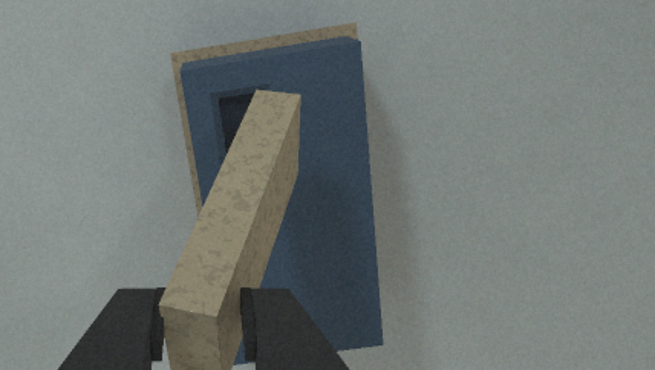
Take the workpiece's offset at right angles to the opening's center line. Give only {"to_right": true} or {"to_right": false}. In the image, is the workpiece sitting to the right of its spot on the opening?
{"to_right": true}

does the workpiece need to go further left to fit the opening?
yes

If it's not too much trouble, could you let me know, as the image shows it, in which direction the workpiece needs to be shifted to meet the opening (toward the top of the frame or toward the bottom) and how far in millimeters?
Toward the bottom of the frame, 6 mm

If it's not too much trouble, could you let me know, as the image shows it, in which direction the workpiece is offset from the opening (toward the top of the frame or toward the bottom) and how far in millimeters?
Toward the top of the frame, 6 mm

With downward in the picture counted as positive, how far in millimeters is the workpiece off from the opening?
-6 mm

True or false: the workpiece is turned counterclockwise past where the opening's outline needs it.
False

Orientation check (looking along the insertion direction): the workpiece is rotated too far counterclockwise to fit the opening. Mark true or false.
False

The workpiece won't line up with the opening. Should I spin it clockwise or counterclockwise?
Spin it 9° counterclockwise.

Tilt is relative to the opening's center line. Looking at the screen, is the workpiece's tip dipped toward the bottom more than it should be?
No

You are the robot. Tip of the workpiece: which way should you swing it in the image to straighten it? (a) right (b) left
b

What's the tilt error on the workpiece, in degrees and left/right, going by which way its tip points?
17° right
